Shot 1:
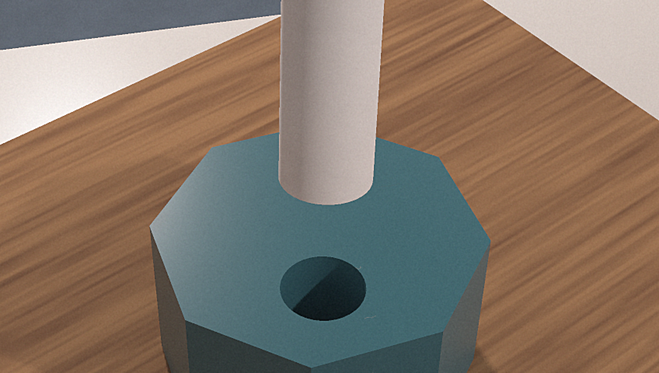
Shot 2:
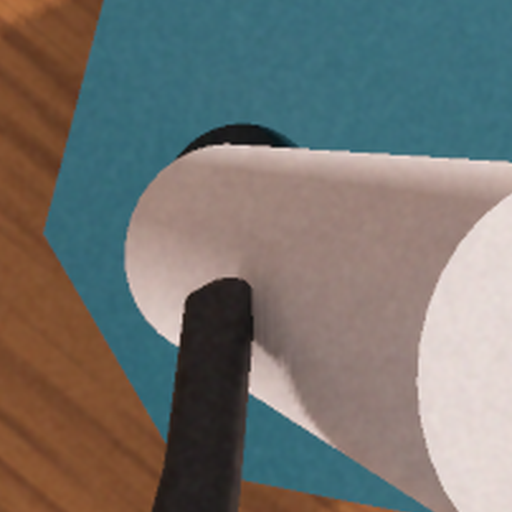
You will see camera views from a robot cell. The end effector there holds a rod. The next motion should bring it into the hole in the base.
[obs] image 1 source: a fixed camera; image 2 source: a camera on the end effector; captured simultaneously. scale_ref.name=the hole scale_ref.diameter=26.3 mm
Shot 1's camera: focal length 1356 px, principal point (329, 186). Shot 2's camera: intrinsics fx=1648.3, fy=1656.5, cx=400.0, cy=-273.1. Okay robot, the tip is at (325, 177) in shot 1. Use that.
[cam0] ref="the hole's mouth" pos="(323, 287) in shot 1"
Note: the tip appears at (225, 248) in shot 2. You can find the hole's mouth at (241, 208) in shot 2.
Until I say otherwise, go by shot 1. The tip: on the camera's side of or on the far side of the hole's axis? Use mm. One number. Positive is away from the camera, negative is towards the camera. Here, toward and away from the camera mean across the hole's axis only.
-6.1
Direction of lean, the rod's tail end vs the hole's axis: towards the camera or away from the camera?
Away
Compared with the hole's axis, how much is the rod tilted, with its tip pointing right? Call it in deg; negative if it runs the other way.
-1
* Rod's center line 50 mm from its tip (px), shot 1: (332, 14)
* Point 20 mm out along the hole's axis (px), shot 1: (324, 242)
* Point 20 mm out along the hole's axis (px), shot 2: (251, 218)
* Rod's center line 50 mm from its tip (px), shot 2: (335, 284)
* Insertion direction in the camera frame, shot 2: [-0.17, 0.21, 0.96]
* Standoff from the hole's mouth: 52.0 mm
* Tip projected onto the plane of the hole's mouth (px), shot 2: (203, 216)
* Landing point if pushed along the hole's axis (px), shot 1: (322, 303)
